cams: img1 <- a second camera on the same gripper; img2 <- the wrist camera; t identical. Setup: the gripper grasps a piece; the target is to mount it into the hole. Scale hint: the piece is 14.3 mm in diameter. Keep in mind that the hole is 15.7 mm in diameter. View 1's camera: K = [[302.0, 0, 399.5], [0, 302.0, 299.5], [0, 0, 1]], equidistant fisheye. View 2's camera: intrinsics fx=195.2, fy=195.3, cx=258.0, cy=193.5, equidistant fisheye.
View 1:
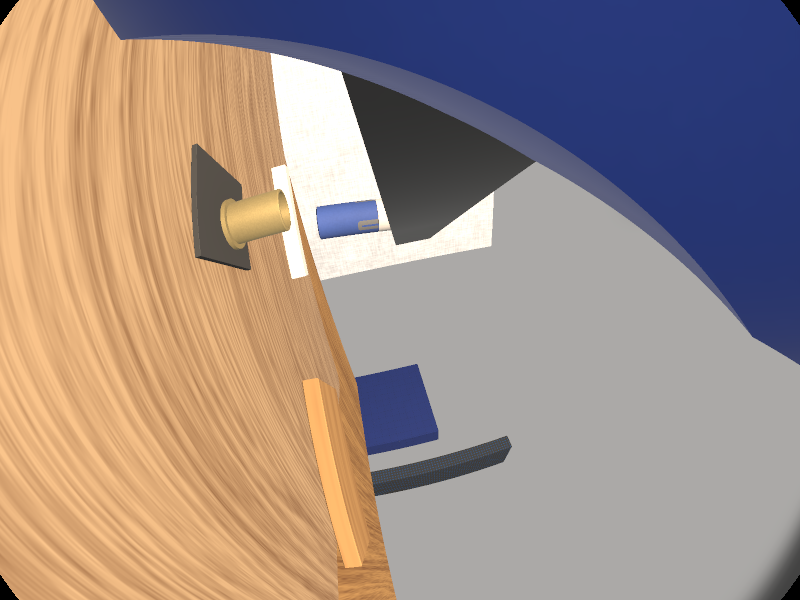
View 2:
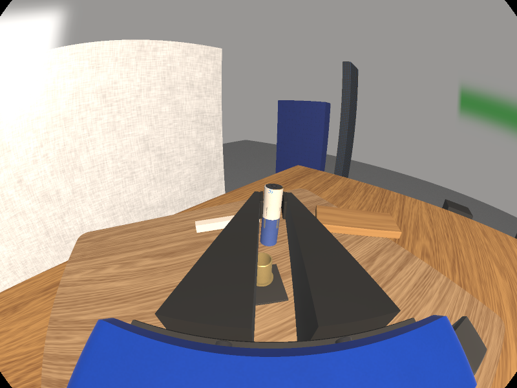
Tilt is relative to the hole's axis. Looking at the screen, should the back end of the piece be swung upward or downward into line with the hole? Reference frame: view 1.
upward

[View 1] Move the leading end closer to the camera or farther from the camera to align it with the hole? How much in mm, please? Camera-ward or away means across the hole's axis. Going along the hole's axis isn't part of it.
closer, 5.6 mm

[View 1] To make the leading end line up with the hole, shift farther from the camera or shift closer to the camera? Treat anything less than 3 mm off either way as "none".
closer

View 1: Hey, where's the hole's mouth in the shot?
[284, 209]

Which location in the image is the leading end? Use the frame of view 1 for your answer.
[318, 223]

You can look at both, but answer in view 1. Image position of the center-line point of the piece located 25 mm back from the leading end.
[376, 215]

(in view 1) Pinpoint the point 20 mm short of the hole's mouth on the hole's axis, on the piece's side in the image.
[331, 198]

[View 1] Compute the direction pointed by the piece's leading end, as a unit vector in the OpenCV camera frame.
[-0.98, 0.15, -0.15]

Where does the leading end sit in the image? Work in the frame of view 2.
[268, 241]

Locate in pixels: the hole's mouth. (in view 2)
[261, 259]

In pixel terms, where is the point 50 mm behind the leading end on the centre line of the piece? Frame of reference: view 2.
[274, 186]

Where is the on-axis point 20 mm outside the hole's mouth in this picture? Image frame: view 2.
[262, 241]

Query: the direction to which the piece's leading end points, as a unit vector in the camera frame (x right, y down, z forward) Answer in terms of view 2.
[-0.06, 0.93, 0.35]

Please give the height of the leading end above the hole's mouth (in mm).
11.9 mm

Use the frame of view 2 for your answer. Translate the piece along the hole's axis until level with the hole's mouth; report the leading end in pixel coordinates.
[267, 252]

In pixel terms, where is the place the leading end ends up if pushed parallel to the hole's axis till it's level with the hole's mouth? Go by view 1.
[292, 229]
